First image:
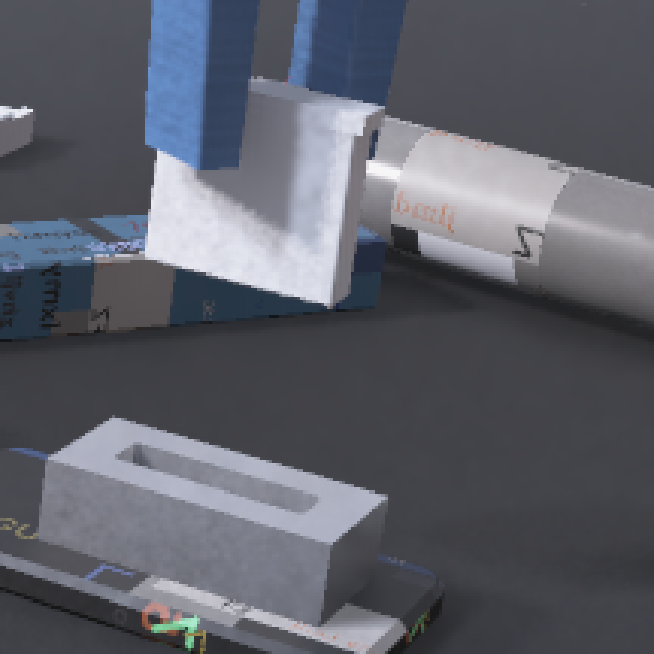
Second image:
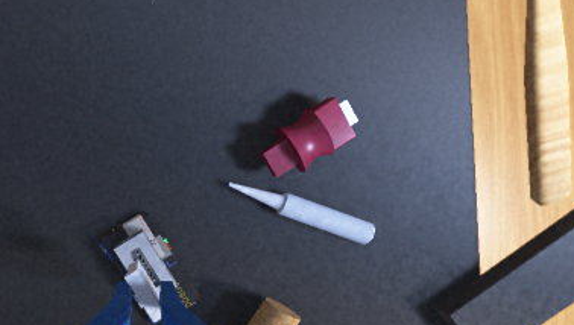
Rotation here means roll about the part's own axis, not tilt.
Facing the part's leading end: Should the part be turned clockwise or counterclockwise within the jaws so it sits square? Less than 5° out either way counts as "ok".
counterclockwise
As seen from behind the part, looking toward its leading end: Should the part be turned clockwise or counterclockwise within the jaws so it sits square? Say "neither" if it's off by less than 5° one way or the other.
clockwise
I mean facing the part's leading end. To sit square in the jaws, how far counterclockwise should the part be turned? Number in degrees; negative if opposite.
32
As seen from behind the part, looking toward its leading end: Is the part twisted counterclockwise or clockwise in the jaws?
counterclockwise
